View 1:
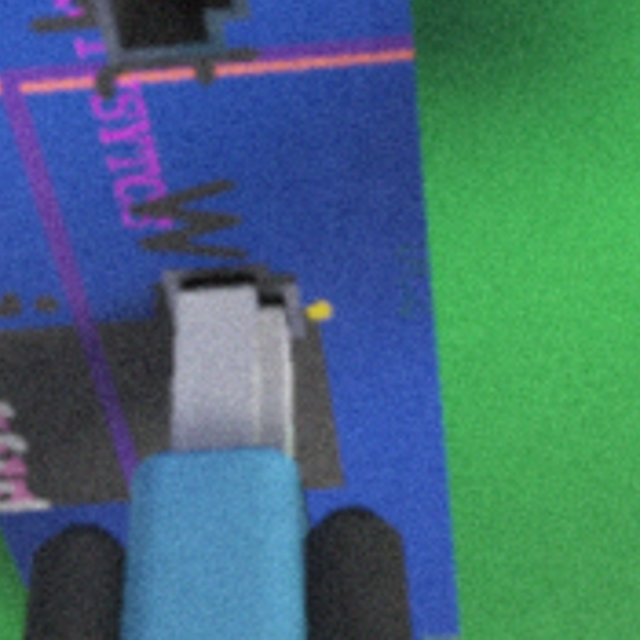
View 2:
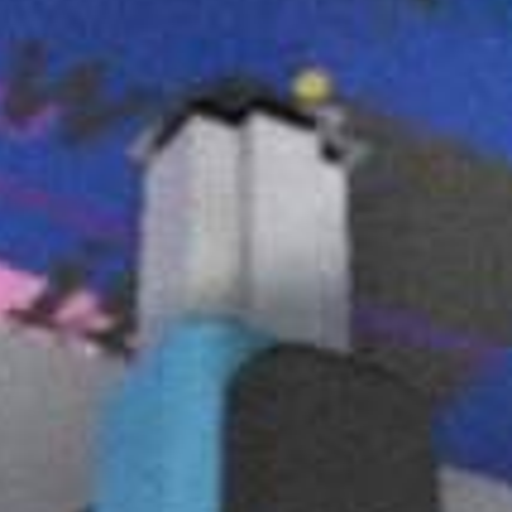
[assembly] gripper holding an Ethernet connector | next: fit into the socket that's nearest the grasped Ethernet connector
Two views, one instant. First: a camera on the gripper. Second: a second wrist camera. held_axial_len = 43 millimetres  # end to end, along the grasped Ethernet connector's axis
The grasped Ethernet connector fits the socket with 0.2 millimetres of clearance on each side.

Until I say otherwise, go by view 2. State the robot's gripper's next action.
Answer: It's lined up and straight, so slide it straight in.
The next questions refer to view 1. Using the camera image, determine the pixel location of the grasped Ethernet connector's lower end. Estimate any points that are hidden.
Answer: [224, 327]
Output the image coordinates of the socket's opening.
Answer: [225, 315]
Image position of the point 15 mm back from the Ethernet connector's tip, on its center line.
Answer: [222, 495]
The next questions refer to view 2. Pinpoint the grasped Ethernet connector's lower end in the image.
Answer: [245, 166]
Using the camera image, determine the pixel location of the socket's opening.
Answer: [247, 149]
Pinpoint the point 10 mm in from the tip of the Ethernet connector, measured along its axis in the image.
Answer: [243, 308]
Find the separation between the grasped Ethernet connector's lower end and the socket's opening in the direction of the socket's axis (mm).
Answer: 1.3
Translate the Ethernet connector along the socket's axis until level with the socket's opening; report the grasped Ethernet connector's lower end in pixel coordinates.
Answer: [245, 149]
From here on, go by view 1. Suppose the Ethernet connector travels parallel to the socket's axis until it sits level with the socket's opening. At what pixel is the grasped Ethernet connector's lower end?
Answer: [225, 314]
